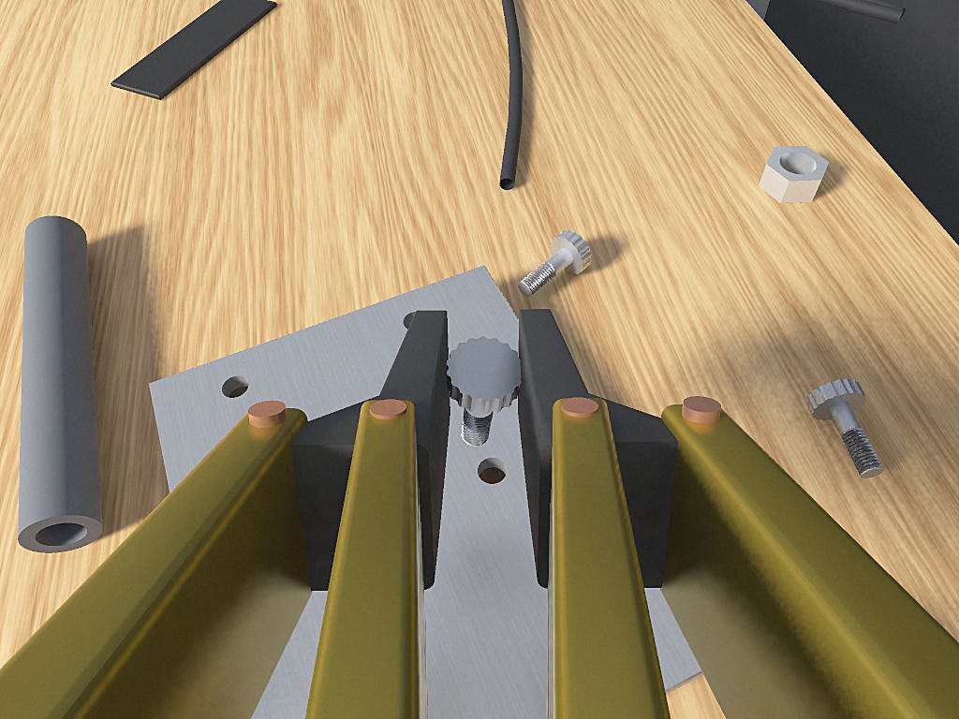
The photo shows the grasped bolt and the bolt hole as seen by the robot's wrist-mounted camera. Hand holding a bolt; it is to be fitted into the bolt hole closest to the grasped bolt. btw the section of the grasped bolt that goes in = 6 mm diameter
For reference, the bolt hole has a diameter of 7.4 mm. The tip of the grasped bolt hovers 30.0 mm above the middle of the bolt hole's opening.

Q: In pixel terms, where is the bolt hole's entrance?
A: (492, 470)
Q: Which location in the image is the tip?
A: (474, 434)
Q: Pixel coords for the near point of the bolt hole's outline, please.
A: (493, 483)
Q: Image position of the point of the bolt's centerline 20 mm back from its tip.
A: (483, 382)
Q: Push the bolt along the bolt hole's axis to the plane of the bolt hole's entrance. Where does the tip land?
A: (480, 495)
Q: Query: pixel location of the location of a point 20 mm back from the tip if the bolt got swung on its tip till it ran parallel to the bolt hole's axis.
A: (470, 382)
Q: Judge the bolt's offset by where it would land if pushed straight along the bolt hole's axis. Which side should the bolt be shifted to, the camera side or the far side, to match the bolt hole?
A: The far side, 6.5 mm.
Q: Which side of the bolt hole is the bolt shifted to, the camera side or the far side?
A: The camera side, 6.5 mm.
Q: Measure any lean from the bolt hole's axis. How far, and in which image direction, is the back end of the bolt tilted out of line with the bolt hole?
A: 7° to the right
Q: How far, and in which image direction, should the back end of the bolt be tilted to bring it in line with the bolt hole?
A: 7° to the left
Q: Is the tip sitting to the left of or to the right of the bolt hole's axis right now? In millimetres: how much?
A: left, 3.4 mm
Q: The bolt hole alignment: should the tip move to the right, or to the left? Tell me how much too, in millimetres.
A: right, 3.4 mm
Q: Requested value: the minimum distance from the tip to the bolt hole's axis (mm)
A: 7.4 mm
